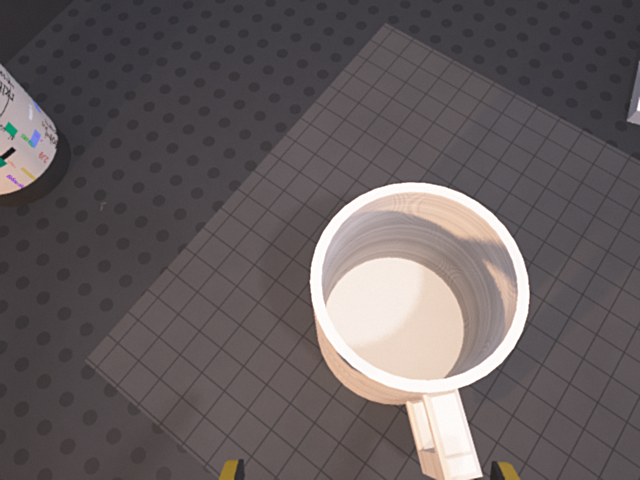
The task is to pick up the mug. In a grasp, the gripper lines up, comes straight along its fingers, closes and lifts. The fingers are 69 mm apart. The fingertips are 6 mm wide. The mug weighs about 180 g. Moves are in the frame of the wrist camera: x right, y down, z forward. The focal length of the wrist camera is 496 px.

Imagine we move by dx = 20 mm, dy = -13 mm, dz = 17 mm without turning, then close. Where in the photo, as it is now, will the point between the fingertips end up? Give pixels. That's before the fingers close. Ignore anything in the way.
[425, 401]

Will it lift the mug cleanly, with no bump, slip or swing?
No
